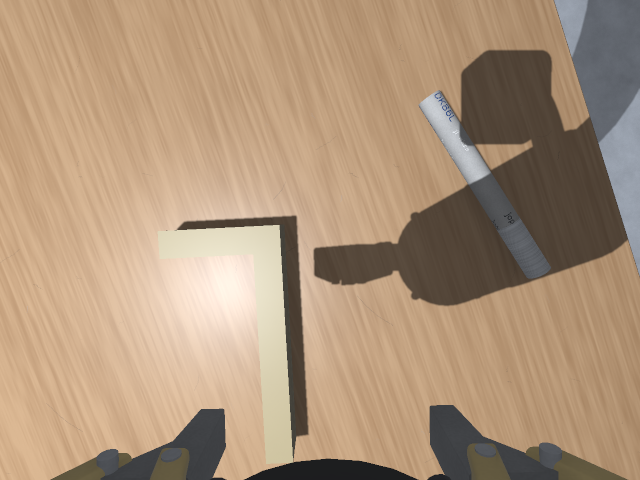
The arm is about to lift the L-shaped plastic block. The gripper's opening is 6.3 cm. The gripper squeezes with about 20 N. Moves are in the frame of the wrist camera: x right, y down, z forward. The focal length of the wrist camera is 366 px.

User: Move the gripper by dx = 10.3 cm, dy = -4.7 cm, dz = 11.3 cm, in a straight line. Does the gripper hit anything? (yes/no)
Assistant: no
